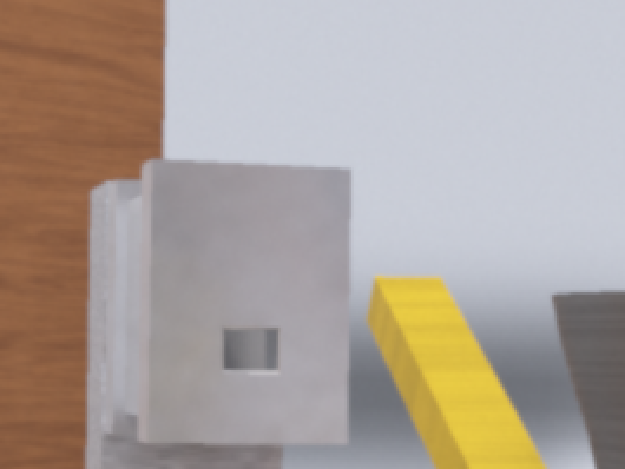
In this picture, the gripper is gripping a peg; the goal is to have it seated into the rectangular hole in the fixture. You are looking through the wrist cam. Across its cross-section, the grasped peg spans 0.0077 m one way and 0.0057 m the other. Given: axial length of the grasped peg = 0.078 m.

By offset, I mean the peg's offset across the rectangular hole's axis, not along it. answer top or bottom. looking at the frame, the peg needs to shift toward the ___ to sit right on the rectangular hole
bottom
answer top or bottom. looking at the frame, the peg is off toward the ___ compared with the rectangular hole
top
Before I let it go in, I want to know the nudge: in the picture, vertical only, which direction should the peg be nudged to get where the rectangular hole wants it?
Down
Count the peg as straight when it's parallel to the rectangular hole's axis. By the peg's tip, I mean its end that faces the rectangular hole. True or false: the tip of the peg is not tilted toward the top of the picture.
False
